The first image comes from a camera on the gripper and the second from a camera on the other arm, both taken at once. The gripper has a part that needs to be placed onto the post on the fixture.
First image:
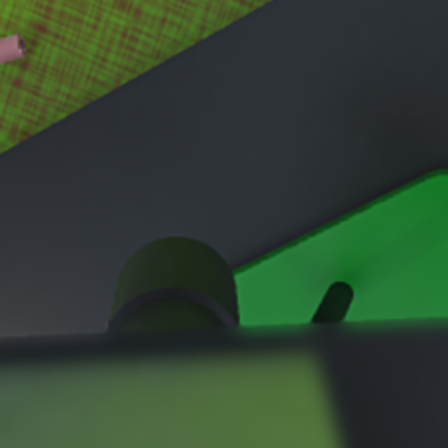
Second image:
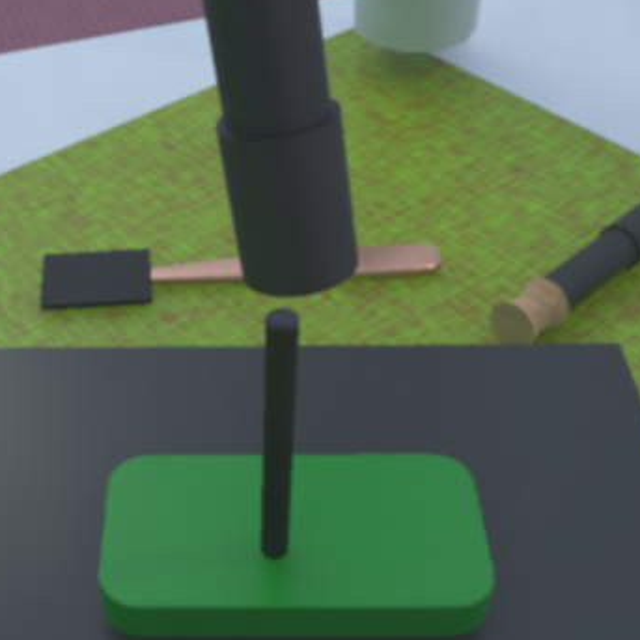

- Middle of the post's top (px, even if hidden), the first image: [297, 382]
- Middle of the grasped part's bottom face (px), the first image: [177, 293]
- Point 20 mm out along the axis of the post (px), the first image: [278, 420]
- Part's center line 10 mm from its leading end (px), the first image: [175, 316]
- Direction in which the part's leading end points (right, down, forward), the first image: [-0.07, -0.31, 0.95]
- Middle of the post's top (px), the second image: [282, 316]
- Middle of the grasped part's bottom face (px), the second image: [300, 269]
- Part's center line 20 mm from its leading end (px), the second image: [281, 142]
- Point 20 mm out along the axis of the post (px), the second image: [285, 227]
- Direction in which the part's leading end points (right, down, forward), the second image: [0.18, 0.83, 0.53]
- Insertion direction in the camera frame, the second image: [0.02, 0.72, 0.69]
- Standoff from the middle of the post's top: 3.12 cm
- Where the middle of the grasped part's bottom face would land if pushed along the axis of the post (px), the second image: [293, 417]
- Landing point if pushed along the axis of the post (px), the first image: [222, 253]

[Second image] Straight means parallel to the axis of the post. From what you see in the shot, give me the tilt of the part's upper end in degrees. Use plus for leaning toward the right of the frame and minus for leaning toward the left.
-10°

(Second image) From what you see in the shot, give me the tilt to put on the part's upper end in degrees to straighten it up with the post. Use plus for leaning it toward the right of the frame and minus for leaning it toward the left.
10°

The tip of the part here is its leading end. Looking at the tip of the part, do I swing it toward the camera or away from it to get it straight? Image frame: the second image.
Away

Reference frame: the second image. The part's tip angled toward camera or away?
toward

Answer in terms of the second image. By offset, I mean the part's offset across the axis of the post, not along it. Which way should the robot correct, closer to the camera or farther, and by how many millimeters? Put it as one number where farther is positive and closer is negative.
+26.2 mm

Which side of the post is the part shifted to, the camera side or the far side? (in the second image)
The camera side, 26.2 mm.

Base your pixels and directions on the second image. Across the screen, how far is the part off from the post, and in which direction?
2.6 mm to the right

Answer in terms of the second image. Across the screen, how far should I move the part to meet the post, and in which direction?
2.6 mm to the left

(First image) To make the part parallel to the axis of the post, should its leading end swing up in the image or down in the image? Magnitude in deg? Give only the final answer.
Down, 5°

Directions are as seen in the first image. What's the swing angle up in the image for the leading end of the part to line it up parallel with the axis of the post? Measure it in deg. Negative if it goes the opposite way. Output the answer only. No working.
-5
